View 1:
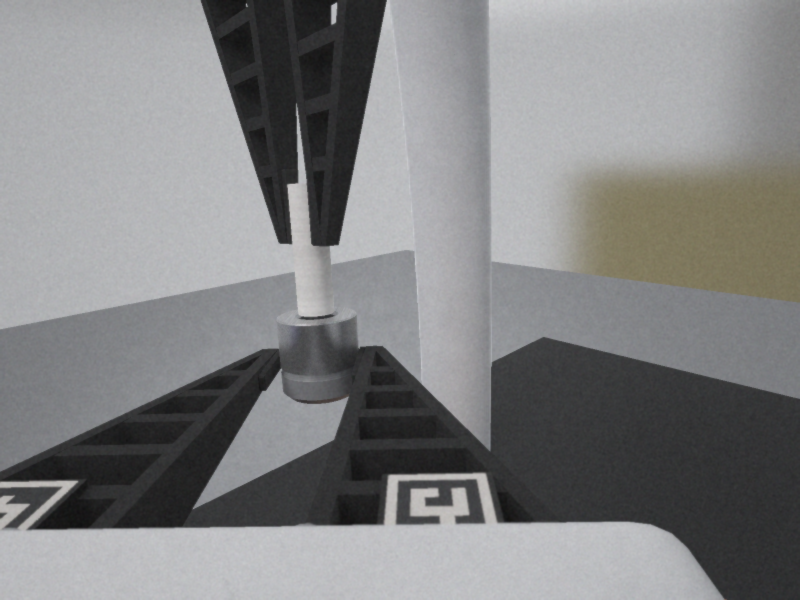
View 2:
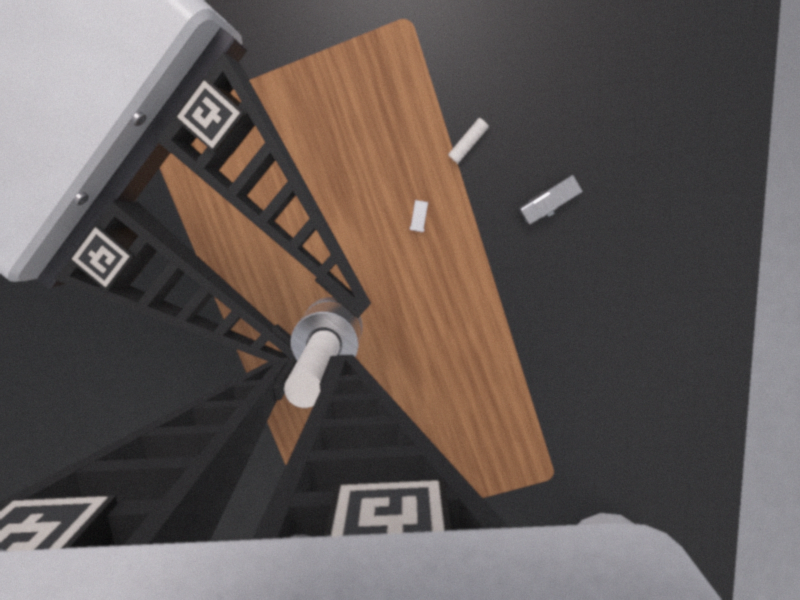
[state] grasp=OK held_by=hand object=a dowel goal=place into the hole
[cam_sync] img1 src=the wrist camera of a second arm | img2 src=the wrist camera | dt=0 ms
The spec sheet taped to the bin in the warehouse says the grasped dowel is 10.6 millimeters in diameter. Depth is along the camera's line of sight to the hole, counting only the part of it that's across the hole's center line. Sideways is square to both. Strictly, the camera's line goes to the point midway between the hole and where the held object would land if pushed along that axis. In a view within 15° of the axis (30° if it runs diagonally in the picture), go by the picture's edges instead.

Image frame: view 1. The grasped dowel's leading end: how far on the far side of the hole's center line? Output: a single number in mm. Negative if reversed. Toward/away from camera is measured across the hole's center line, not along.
+0.1
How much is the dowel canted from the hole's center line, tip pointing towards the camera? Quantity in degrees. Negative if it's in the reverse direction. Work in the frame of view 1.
0
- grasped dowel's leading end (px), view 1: (316, 312)
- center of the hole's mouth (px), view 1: (316, 314)
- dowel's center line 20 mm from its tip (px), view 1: (311, 244)
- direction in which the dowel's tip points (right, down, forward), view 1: [0.04, 0.98, 0.20]
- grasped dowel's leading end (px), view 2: (324, 345)
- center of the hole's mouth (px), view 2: (324, 344)
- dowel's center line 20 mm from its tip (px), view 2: (314, 366)
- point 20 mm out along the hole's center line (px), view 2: (314, 365)
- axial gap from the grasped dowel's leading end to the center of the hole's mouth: 0.7 mm
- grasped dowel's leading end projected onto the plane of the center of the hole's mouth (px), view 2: (324, 344)
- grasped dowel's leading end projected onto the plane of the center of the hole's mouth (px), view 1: (316, 314)
